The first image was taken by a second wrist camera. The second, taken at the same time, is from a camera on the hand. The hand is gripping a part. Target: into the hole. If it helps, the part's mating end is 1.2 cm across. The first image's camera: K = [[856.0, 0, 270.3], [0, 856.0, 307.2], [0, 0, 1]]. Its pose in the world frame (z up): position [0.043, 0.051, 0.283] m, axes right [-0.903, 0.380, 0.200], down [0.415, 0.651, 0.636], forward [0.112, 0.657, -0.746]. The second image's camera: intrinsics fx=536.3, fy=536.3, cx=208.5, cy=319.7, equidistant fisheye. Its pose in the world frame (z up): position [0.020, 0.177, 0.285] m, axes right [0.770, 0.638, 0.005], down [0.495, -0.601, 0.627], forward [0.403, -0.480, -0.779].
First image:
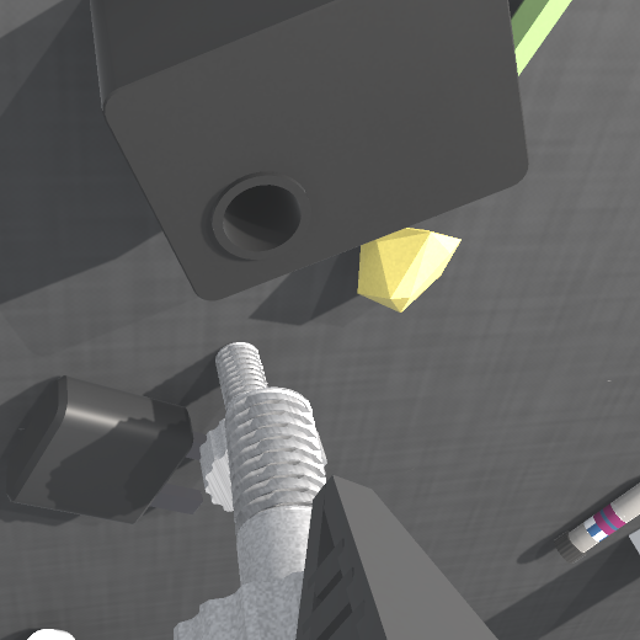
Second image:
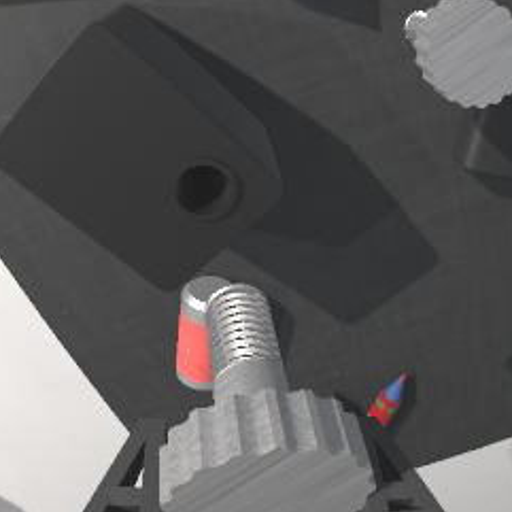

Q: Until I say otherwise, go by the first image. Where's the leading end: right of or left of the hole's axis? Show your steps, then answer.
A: Leading end at [267, 415], hole at [262, 219]
Gap along the axis ≈ 39.8 mm
Pushed straight in, it lands at [220, 241]
Its miss has a component of 46.2 px left
Scale that way ≈ 6.02 px/mm
Offset = 46.2 / 6.02 = 7.7 mm
Final answer: Left

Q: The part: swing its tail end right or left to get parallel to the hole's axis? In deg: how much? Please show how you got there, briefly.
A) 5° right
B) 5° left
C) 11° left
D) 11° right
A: Leading end at [267, 415]
20 mm back along its center line: [287, 547]
If it were straight, that would be at [302, 542]
The difference has a component of 15.6 px left
At about 8.7 px/mm, that's 15.6 / 8.7 = 1.8 mm
Its tail end leans asin(1.8 / 20) = 5° that way, so its leading end points right
Final answer: A

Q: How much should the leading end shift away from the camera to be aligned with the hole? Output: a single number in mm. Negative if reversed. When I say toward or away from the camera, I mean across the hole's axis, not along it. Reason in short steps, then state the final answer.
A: The first image: leading end at [267, 415], hole at [262, 219]
The second image: leading end at [236, 307], hole at [202, 190]
Let g be the gap along the axis, d the offset away from the first image's camera, and s the offset to the right in the first image
s ≈ -7.7 mm
In the first image it looks 24.6 mm out along the axis: 0.59 g + 0.81 d + 0.04 s = 24.6
In the second image it looks 20.9 mm out along the axis: 0.42 g - 0.6 d - 0.68 s = 20.9
Solving: g = 39.8 mm, d = 1.8 mm
Final answer: -1.8
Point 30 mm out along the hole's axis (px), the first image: [303, 339]
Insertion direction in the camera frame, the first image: [-0.20, -0.64, 0.75]
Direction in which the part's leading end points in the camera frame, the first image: [-0.12, -0.67, 0.73]
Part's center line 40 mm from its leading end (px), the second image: [269, 505]
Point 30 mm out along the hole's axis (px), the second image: [201, 257]
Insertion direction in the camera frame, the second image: [0.00, -0.63, 0.78]
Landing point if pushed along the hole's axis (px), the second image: [228, 208]
